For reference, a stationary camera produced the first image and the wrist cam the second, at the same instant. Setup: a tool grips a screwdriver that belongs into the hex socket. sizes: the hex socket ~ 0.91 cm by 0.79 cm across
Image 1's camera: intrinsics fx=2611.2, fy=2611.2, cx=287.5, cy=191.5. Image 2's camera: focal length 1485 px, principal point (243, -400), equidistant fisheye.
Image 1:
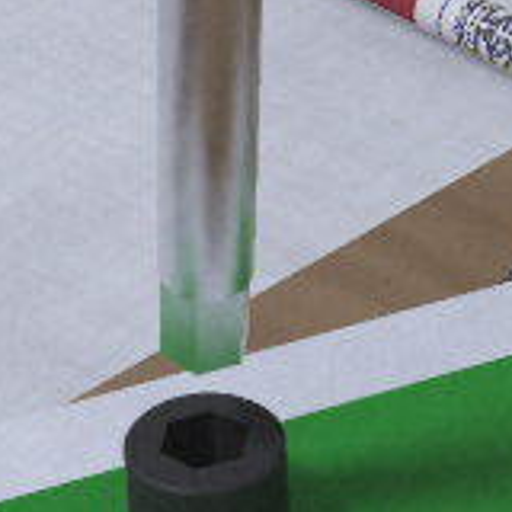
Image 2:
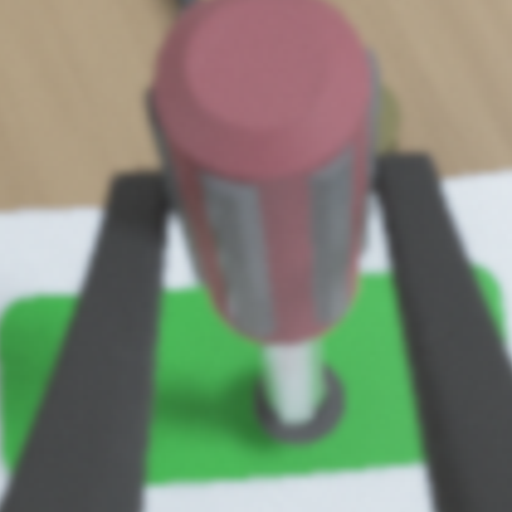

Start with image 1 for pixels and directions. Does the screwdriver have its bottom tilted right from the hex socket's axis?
No

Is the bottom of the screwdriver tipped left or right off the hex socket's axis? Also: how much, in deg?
3 degrees left

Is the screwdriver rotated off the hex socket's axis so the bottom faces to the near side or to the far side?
Far side

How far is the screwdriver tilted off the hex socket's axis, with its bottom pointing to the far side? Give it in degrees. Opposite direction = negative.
9

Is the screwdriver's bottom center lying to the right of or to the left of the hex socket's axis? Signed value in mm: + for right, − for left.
0.6

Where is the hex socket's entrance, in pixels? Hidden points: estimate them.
(204, 439)

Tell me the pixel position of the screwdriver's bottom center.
(204, 346)

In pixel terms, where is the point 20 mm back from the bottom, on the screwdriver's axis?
(206, 185)

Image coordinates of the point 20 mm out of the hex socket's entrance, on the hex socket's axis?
(193, 265)

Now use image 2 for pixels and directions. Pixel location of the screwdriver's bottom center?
(295, 399)

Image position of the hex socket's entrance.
(299, 400)

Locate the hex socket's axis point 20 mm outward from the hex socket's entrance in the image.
(298, 396)

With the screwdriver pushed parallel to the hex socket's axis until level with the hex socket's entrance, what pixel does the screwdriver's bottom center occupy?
(296, 401)

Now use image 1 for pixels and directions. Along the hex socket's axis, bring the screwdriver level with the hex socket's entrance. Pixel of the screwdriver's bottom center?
(210, 437)

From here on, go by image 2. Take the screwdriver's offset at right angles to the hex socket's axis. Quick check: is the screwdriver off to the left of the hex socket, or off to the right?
It's off to the left.

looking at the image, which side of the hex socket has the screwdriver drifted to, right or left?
left

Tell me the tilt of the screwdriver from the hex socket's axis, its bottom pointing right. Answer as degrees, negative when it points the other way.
1
